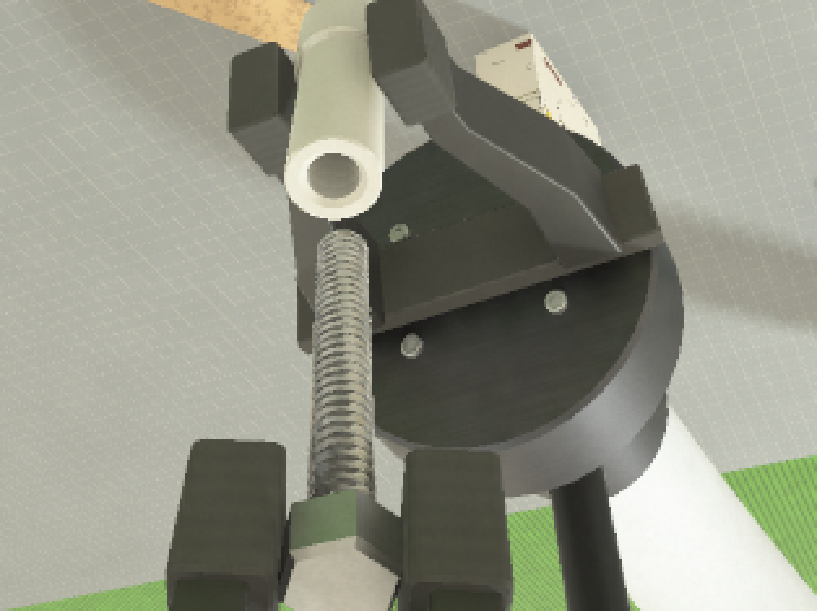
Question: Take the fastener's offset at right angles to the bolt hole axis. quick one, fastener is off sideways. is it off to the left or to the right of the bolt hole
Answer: to the right
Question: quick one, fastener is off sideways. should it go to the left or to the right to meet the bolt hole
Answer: to the left
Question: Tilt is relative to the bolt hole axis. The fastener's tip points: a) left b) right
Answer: a
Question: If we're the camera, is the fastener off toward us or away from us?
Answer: away from us
